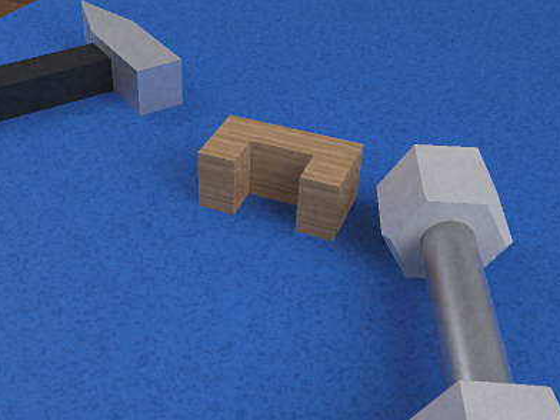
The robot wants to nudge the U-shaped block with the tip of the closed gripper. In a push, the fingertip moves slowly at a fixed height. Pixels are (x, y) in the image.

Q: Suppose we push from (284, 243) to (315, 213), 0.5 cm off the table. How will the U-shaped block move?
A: It slides, and turns counterclockwise by about 30° (seen from above).
